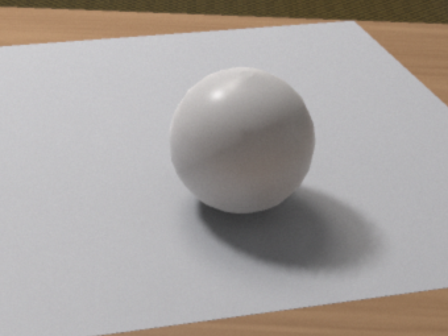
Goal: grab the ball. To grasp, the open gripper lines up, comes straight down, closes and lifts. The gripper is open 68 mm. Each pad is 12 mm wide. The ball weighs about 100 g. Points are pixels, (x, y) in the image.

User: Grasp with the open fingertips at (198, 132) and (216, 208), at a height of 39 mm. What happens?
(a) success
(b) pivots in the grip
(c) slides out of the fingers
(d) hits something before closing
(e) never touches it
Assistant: d
